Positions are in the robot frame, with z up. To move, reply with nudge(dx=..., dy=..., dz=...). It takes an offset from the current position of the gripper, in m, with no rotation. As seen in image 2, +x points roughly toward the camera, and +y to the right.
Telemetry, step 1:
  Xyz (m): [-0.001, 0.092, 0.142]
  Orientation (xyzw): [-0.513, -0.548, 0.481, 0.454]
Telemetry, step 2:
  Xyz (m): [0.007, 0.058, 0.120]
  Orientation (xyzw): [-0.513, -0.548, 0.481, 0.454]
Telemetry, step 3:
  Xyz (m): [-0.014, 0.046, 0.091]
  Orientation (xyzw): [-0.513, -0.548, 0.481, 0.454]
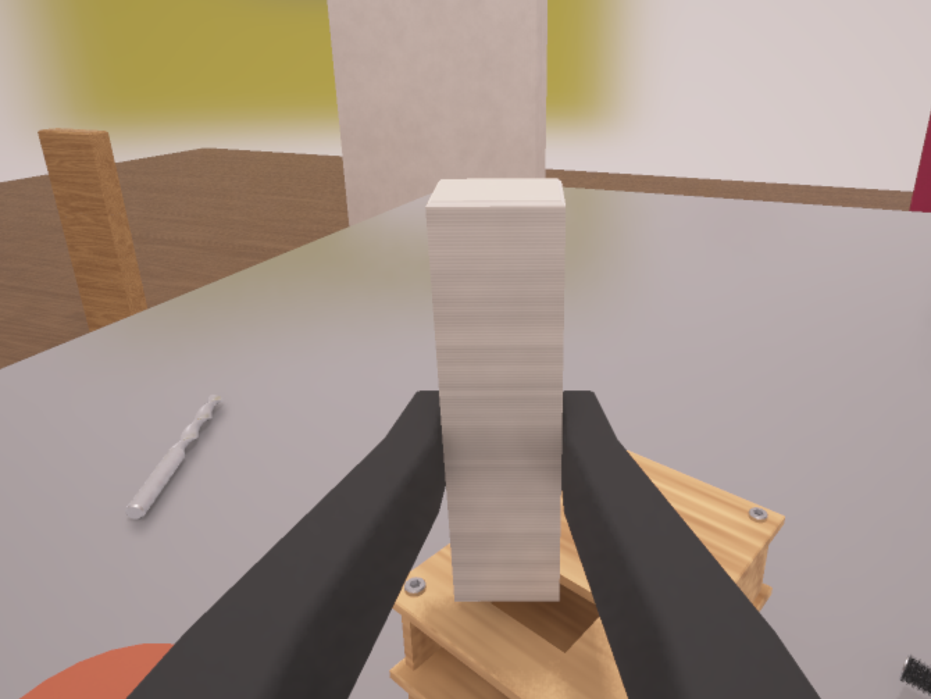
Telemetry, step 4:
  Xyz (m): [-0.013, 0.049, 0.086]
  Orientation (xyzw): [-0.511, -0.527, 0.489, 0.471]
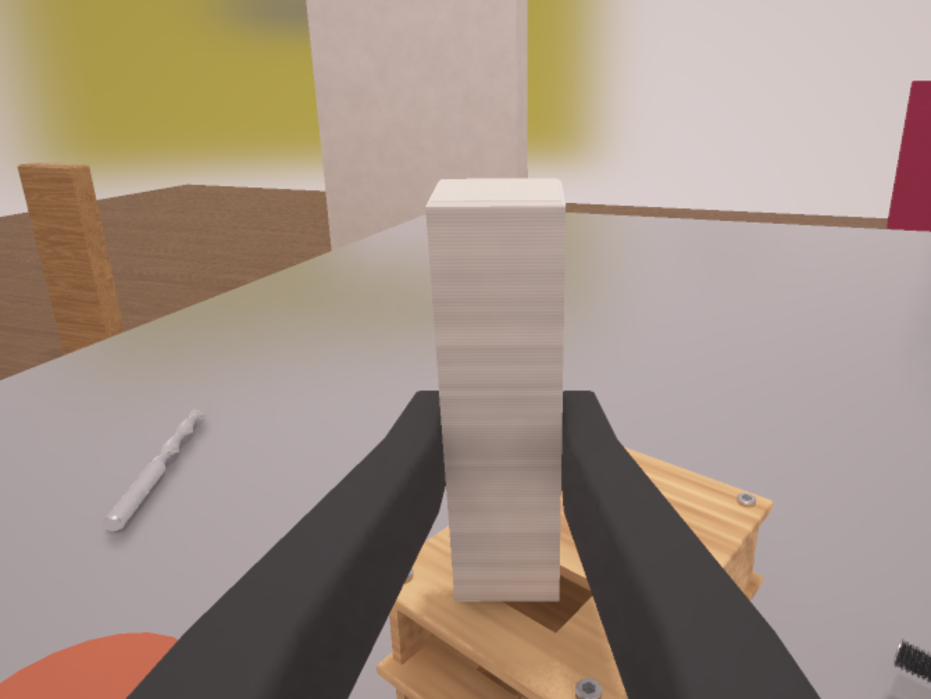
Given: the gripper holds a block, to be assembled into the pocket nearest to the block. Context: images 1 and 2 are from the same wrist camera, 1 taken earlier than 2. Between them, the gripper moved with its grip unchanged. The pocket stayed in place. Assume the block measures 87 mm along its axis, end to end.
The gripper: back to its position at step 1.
nudge(dx=0.012, dy=0.043, dz=0.056)
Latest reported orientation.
[-0.511, -0.527, 0.489, 0.471]
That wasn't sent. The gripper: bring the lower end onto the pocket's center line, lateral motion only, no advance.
nudge(dx=0.000, dy=0.006, dz=0.000)
